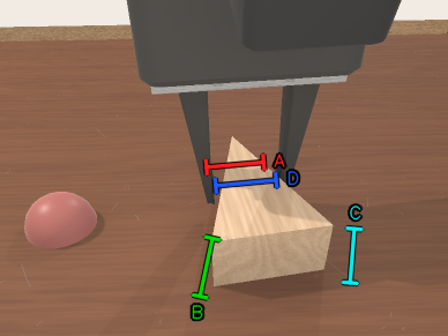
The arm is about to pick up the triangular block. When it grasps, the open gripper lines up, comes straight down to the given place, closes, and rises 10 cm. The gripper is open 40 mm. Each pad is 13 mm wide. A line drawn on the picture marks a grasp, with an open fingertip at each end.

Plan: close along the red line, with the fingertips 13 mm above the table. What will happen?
It's held firmly, and lifts cleanly.
